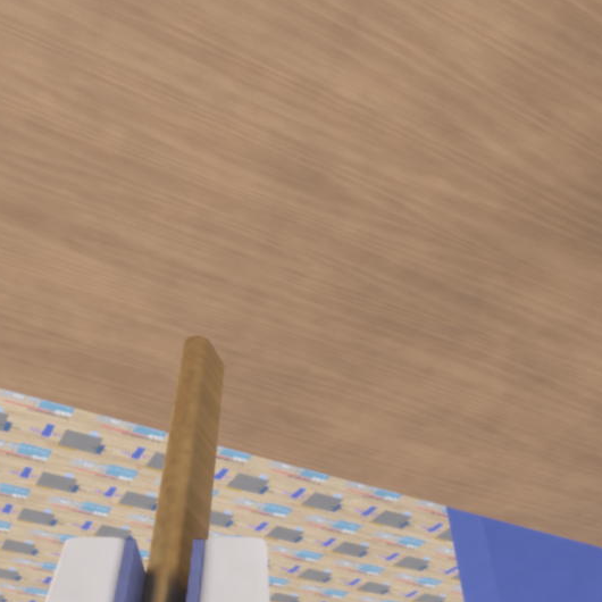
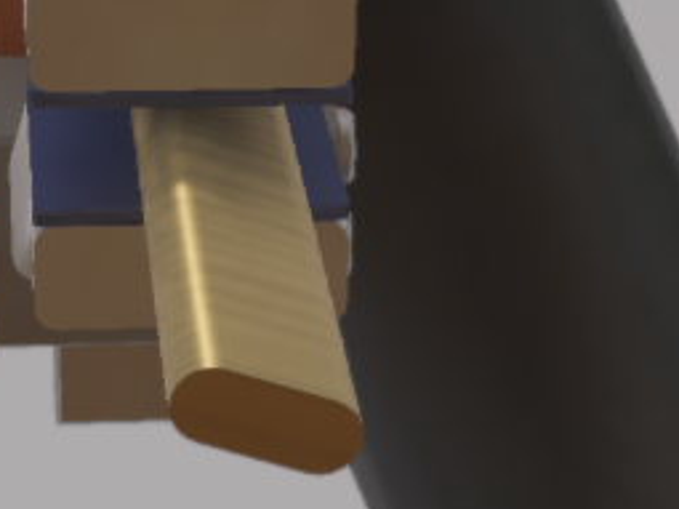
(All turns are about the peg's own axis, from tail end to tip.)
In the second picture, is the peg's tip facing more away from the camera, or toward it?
toward
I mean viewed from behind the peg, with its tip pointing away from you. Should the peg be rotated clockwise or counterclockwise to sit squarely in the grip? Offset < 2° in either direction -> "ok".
clockwise
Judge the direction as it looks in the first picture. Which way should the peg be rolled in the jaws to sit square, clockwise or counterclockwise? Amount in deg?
19.0° clockwise
